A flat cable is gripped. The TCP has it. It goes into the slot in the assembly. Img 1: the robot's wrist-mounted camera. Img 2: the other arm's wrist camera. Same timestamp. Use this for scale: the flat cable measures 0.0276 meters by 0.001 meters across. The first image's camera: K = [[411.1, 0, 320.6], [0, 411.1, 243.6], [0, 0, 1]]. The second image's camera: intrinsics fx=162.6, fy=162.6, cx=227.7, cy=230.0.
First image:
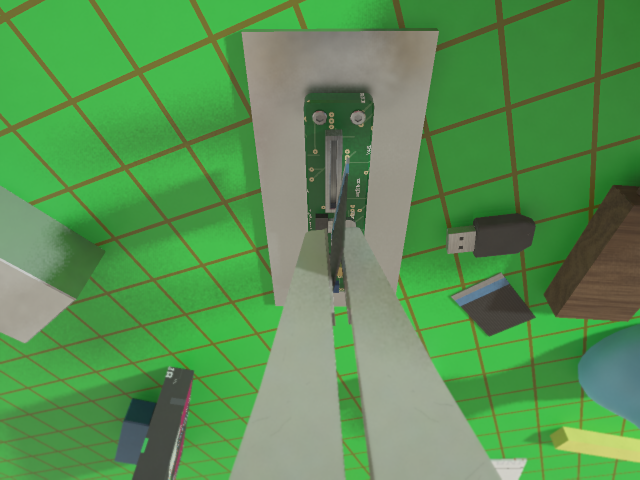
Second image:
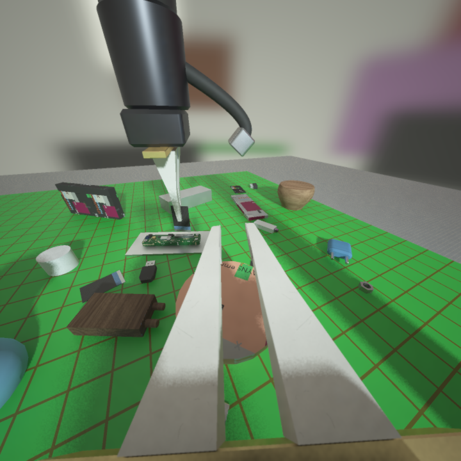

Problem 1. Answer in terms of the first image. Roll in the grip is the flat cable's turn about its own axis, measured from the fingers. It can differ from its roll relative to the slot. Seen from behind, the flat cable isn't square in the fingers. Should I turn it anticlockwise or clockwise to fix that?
anticlockwise
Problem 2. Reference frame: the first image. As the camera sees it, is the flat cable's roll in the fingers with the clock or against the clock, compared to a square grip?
with the clock
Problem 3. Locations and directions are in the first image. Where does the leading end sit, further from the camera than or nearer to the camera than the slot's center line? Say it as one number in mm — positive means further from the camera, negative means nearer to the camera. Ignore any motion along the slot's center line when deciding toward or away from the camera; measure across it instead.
+1.0
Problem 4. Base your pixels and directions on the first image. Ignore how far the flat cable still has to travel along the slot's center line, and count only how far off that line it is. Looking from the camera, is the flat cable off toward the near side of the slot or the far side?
Far side
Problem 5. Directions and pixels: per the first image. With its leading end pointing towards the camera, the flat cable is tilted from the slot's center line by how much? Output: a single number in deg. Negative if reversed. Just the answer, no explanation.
-0.2
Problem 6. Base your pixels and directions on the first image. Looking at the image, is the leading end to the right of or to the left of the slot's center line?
right
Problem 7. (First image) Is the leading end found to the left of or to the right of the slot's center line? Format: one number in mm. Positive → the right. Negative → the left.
+2.4
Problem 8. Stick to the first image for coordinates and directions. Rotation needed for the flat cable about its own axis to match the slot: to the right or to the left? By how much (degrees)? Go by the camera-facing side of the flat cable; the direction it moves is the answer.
9.0° left
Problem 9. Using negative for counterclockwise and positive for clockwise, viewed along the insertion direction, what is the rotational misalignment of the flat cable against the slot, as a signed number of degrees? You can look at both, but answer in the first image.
+9.0°
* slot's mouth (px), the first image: (333, 177)
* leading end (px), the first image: (340, 191)
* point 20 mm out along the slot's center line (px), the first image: (334, 209)
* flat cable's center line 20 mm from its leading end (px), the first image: (338, 226)
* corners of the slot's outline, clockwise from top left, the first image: (330, 141), (337, 141), (335, 208), (330, 208)
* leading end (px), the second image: (182, 231)
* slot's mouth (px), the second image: (184, 234)
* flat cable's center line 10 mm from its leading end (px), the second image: (182, 226)
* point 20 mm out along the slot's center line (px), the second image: (182, 224)
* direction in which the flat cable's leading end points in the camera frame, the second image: [-0.01, 0.87, 0.49]
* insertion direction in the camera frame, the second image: [-0.01, 0.84, 0.54]
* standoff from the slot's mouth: 8.3 mm
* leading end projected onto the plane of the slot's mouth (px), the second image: (183, 235)
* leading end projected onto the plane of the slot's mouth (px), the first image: (340, 179)
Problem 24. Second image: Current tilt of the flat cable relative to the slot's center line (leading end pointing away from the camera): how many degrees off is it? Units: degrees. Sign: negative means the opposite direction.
-3.5
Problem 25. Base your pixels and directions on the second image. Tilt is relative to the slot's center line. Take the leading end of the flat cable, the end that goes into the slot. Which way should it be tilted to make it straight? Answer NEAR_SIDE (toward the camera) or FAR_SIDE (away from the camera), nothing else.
FAR_SIDE
